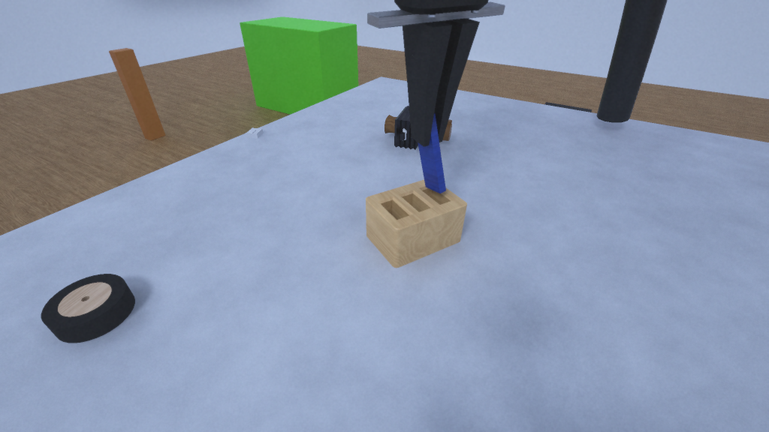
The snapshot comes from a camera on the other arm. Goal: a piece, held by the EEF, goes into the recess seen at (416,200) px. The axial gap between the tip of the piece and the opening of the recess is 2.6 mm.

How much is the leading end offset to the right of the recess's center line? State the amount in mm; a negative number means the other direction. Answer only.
15.5
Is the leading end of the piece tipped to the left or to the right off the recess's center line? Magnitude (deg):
Right, 14°
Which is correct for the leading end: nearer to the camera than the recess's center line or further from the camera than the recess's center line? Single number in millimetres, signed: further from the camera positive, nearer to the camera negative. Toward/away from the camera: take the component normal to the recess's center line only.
16.4
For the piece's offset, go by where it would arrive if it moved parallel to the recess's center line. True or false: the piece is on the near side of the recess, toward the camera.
False
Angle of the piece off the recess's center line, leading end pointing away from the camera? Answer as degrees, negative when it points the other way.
-5
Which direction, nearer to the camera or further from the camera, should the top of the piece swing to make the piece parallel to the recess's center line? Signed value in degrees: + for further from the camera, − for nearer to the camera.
-5
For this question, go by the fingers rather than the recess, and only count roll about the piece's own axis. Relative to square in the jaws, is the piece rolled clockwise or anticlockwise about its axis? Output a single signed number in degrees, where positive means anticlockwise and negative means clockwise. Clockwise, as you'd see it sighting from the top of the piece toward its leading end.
-1
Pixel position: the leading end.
[435, 189]
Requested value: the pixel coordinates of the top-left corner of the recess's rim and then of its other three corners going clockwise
[401, 195], [413, 191], [431, 206], [419, 210]
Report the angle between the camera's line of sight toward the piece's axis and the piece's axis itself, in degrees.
64°
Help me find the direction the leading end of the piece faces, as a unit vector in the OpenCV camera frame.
[0.21, 0.85, 0.47]
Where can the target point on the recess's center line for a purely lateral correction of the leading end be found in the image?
[416, 197]
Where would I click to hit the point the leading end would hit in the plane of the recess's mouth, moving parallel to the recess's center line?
[435, 191]
